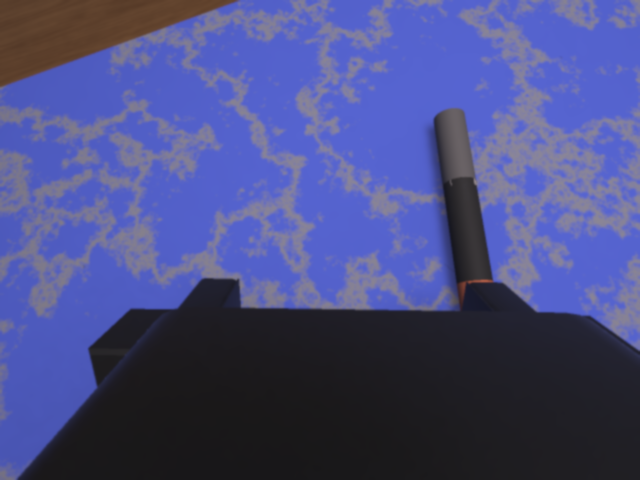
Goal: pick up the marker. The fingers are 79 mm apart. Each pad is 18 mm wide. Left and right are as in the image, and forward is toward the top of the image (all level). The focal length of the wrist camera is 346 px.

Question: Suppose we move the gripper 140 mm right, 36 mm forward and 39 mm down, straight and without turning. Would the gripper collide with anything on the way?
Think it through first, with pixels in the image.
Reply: Path of the gripper's tip: (351, 302) to (627, 238)
Height above the table: 45 mm to 6 mm
After 103 mm, a finger hits the marker at (467, 270).
Answer: Yes.

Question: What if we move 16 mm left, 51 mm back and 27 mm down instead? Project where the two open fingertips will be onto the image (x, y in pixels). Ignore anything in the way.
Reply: (207, 442) and (410, 446)

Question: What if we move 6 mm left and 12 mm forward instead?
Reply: (226, 267) and (441, 270)

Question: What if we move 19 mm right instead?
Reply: (293, 301) and (515, 304)
